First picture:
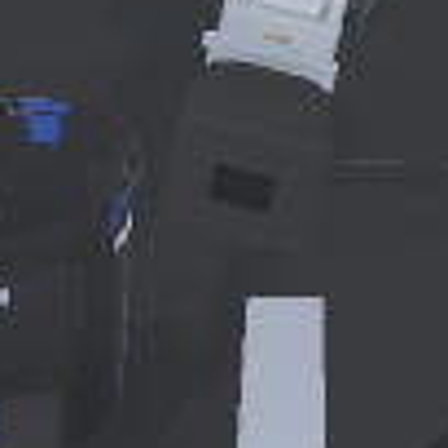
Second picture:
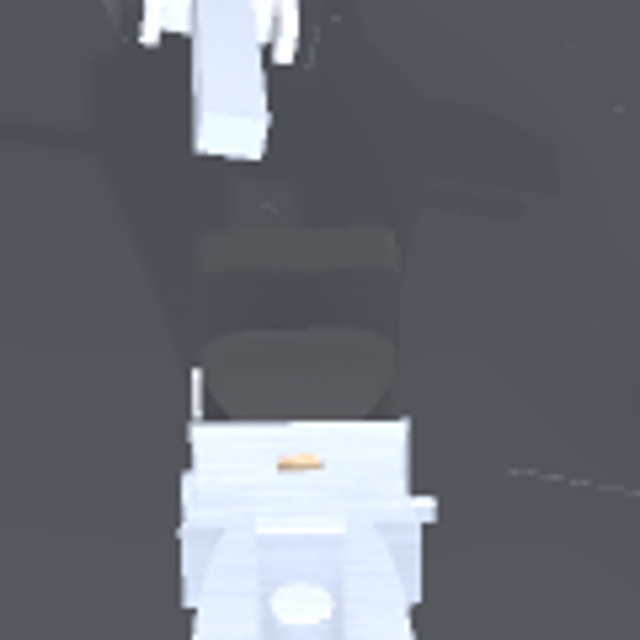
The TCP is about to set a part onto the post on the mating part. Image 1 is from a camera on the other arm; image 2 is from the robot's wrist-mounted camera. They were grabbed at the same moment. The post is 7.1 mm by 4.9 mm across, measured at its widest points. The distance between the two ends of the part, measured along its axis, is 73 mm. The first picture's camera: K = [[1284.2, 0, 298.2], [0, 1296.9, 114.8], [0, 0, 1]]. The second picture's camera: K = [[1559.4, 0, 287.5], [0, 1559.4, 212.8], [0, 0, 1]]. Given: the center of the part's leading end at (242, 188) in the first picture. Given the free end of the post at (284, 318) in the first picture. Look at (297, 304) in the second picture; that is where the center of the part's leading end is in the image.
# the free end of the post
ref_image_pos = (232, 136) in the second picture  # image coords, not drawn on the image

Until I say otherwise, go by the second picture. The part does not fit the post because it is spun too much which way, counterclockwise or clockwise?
counterclockwise

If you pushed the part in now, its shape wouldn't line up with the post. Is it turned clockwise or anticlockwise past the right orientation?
It's turned anticlockwise past it.
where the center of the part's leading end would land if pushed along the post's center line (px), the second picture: (277, 153)
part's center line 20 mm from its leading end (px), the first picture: (262, 101)

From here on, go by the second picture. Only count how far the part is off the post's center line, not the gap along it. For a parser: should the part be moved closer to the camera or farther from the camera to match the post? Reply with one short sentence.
It should be moved closer to the camera.
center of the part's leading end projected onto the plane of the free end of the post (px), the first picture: (230, 328)
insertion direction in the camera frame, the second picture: [-0.07, -0.54, 0.84]
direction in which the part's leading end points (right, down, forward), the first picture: [-0.09, 0.52, -0.85]

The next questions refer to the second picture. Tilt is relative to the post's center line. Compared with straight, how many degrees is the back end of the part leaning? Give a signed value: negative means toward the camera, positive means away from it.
-7°

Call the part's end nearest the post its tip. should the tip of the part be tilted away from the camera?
no
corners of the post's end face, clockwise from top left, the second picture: (203, 112), (269, 121), (260, 160), (196, 151)
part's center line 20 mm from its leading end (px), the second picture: (299, 421)
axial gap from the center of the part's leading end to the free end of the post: 28.2 mm

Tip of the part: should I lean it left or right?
Left.

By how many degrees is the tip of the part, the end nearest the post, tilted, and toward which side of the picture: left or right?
3° to the right
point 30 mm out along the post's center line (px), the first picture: (287, 172)

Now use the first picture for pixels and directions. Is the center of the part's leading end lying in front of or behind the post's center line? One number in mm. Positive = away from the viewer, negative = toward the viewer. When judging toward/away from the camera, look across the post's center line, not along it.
1.5
